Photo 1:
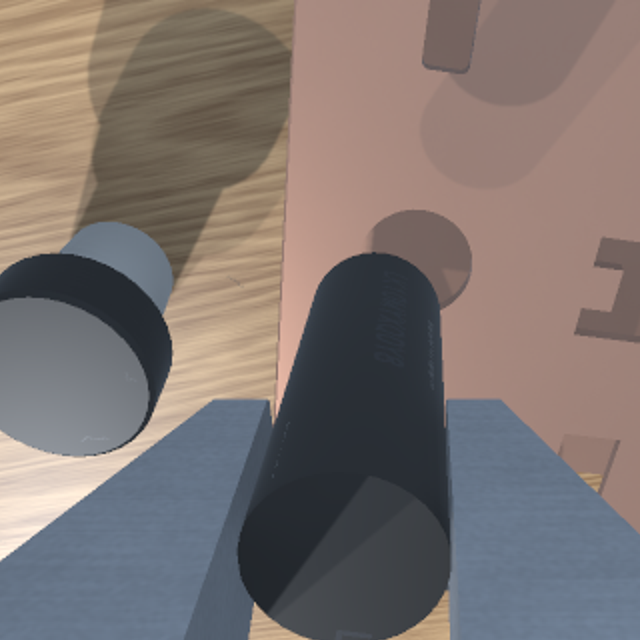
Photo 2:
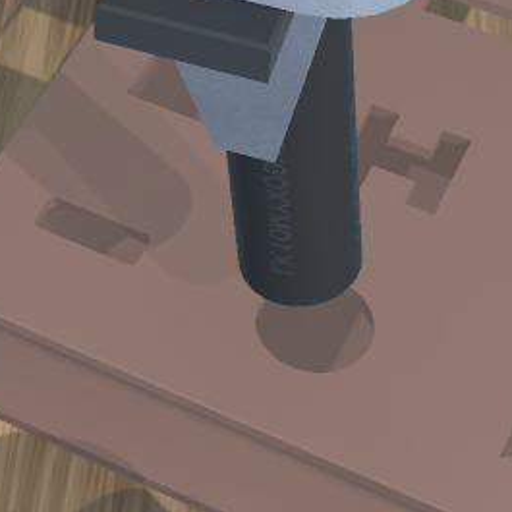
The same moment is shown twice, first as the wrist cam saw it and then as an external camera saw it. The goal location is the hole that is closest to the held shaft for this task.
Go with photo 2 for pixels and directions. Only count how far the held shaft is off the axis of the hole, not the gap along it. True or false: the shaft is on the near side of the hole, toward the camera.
True

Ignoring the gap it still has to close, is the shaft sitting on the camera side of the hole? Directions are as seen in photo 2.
Yes

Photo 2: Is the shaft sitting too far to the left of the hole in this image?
Yes

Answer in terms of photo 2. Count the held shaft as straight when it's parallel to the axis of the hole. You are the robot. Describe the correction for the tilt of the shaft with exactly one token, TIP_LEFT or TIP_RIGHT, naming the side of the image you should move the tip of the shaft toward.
TIP_LEFT

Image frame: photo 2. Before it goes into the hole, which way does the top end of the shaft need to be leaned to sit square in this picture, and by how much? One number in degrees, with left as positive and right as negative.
-8°

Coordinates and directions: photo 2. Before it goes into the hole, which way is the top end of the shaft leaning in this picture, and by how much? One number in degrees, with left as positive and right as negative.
8°
